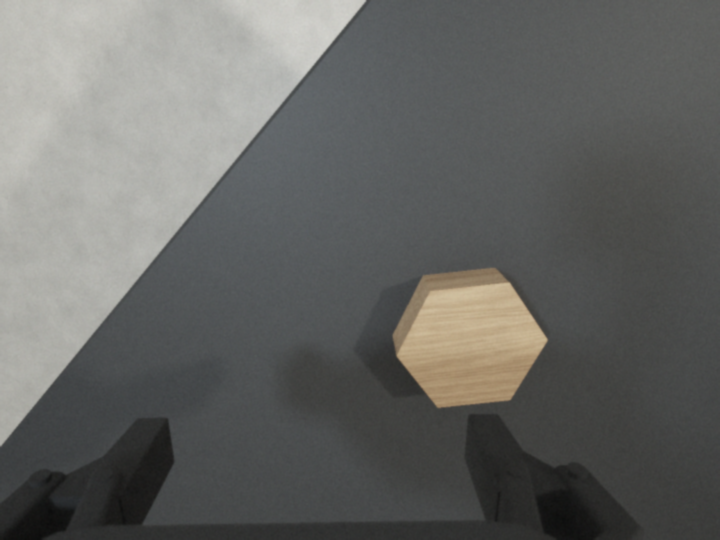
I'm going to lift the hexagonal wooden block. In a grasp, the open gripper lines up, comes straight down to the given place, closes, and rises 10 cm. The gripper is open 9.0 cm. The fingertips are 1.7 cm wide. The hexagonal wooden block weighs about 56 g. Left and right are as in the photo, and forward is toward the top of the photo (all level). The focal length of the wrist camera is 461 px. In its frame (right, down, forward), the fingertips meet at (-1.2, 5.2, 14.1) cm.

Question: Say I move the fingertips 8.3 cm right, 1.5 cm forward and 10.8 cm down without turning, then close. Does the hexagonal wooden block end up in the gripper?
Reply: No
